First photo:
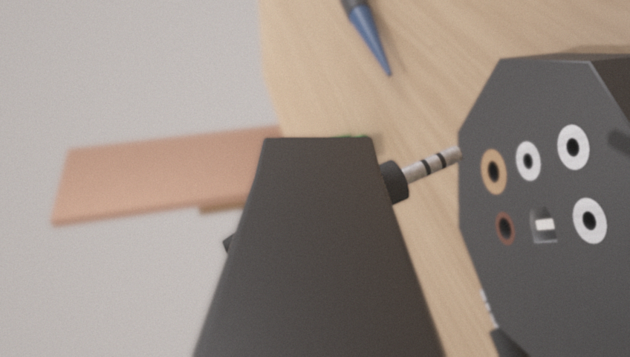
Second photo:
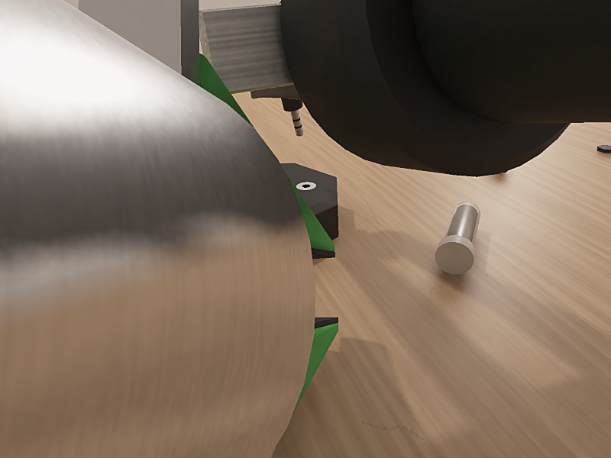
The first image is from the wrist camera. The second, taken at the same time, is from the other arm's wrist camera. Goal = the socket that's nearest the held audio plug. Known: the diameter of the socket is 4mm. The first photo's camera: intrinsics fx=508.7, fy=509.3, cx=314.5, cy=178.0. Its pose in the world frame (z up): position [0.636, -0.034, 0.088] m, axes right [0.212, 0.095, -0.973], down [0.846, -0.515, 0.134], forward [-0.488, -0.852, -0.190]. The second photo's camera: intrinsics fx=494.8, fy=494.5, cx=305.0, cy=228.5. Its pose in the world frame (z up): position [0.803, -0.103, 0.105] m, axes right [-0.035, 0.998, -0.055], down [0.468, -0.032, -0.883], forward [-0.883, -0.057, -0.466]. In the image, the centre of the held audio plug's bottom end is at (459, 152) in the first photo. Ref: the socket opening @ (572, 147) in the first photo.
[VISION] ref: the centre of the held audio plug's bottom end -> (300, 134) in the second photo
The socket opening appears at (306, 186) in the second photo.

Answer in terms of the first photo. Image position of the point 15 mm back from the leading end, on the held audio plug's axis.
(394, 181)

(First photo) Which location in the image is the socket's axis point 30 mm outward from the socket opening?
(437, 166)

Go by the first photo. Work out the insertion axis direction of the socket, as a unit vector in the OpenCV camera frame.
[0.97, -0.13, 0.19]

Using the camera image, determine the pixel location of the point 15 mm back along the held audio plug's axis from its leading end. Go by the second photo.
(292, 104)

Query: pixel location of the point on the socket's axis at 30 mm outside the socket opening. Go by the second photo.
(302, 122)

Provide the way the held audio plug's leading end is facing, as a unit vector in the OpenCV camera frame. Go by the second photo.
[0.20, 0.75, 0.63]

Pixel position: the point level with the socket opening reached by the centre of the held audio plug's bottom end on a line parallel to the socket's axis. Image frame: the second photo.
(303, 183)

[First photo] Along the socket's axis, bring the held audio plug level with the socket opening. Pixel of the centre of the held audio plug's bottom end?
(561, 138)

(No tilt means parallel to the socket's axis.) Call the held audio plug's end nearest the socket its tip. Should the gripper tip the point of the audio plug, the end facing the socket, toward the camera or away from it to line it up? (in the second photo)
Toward the camera

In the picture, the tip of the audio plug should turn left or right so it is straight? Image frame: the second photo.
left

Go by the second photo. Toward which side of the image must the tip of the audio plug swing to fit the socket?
Left

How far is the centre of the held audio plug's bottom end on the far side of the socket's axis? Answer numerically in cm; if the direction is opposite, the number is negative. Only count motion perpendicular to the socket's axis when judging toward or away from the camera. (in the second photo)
0.34

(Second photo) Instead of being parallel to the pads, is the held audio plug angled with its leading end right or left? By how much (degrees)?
Right, 13°
